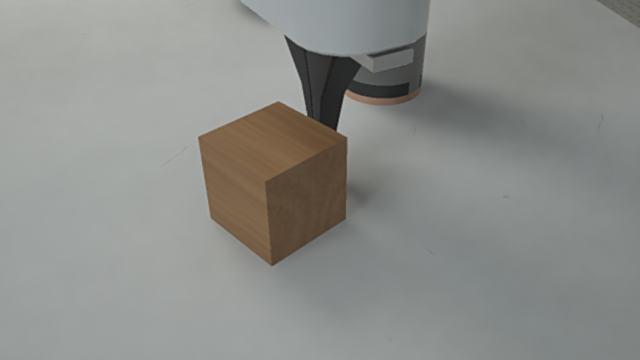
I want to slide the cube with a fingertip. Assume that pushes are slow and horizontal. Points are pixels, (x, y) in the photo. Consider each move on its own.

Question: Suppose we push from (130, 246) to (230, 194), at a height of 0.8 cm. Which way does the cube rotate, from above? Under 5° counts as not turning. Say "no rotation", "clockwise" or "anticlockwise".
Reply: clockwise

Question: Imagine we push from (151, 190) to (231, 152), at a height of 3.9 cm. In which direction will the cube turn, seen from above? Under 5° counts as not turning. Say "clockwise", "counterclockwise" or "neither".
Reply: clockwise

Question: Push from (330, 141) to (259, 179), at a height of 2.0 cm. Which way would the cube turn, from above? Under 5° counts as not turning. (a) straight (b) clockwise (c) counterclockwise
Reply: c

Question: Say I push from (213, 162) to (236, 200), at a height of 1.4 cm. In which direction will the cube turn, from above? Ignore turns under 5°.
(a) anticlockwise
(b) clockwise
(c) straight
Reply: a

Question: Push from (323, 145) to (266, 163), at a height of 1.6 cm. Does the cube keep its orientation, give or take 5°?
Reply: No

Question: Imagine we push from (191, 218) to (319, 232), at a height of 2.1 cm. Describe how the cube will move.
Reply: It slides, and turns counterclockwise by about 30° (seen from above).
